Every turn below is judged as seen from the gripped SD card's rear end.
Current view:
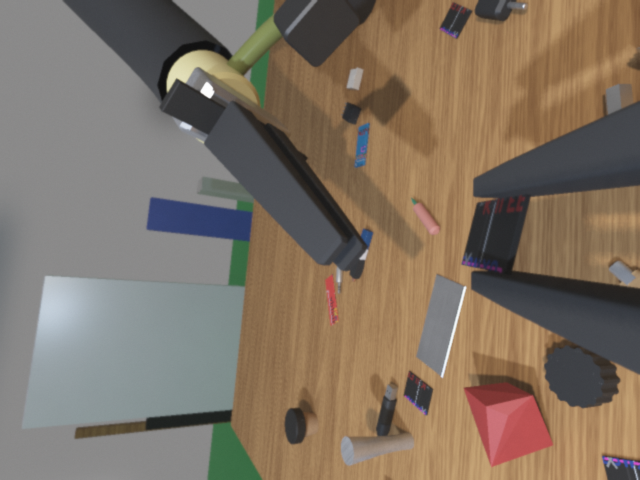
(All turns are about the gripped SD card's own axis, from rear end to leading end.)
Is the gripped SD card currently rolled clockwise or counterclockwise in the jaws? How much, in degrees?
clockwise, 13°

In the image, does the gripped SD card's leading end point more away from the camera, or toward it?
away
